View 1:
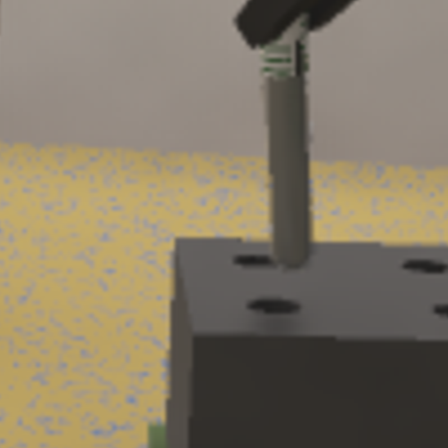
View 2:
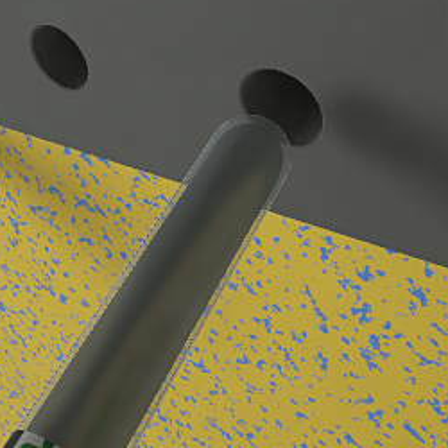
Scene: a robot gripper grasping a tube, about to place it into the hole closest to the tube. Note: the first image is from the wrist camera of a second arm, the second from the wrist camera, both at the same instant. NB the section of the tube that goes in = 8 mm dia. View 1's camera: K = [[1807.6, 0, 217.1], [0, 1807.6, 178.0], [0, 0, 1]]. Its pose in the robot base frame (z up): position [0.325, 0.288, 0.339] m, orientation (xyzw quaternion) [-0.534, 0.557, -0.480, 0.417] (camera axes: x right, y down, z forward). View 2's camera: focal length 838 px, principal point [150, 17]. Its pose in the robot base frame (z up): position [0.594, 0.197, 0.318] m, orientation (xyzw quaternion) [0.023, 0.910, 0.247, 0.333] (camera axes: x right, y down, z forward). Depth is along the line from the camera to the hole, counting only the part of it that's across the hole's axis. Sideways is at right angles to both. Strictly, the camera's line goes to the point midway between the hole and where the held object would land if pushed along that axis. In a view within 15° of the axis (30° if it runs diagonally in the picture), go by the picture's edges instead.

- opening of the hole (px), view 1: [274, 305]
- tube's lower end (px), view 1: [293, 272]
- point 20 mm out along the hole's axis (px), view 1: [280, 197]
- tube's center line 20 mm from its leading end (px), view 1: [288, 165]
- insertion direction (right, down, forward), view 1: [-0.05, 0.98, 0.19]
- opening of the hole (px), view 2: [280, 109]
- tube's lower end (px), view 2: [266, 129]
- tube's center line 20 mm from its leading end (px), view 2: [170, 284]
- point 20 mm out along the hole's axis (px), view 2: [174, 224]
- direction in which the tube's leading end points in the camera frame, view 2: [0.49, -0.57, 0.66]
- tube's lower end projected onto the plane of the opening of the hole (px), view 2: [299, 93]
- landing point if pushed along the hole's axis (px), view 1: [291, 310]
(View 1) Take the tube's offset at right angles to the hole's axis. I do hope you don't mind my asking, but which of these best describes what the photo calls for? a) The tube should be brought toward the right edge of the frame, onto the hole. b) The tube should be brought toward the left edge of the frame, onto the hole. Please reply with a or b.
b
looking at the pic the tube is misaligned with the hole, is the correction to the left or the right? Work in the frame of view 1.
to the left
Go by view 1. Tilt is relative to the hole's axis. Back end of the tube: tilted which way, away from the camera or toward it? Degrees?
Toward the camera, 6°
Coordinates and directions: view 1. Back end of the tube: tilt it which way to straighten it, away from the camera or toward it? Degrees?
Away from the camera, 6°
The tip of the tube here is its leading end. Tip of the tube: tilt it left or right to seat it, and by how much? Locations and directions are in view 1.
Left by 5°
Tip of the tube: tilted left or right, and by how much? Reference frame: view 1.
Right by 5°
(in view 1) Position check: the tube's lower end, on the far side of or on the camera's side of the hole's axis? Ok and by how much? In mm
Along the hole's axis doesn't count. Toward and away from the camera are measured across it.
2.4 mm to the camera's side
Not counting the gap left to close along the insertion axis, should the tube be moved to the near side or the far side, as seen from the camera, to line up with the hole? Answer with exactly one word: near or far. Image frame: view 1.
far
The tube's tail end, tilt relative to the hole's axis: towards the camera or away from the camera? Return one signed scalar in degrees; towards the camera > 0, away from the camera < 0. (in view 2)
-1
